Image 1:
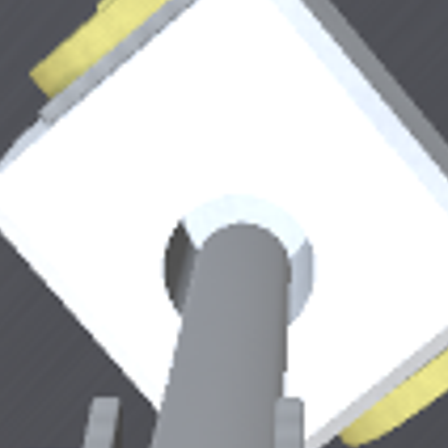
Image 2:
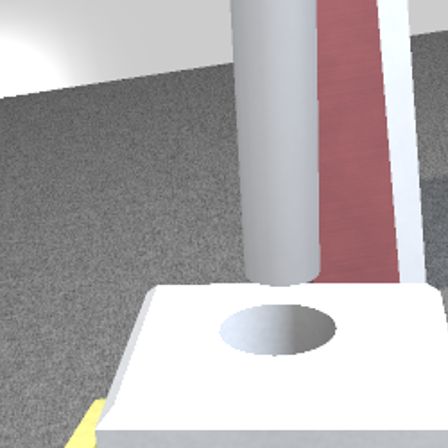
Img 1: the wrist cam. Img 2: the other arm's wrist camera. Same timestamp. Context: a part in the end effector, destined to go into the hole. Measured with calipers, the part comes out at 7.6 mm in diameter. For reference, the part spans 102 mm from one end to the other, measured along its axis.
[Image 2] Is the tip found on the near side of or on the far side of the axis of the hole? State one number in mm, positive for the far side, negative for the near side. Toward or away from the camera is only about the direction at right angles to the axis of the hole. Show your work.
Tip at [282, 271], hole at [277, 328]
Gap along the axis ≈ 7.0 mm
Pushed straight in, it lands at [284, 333]
Its miss has a component of 5.6 px to the near side
Scale that way ≈ 4.26 px/mm
Offset = 5.6 / 4.26 = 1.3 mm
Answer: -1.3
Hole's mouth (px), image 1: [239, 269]
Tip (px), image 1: [242, 270]
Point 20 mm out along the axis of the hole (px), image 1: [231, 323]
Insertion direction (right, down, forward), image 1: [0.04, -0.30, 0.95]
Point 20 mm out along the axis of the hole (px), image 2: [271, 139]
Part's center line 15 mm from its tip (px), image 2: [277, 121]
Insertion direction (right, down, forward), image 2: [0.01, 0.85, 0.53]
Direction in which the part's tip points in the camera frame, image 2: [0.02, 0.85, 0.53]
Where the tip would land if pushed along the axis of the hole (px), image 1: [245, 253]

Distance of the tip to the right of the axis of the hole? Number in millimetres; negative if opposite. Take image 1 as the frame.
0.5
